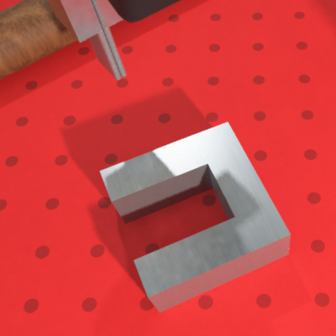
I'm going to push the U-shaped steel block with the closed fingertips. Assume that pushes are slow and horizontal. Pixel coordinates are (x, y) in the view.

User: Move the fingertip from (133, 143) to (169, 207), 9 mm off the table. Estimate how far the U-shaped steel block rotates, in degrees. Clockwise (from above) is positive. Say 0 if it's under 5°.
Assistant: -17
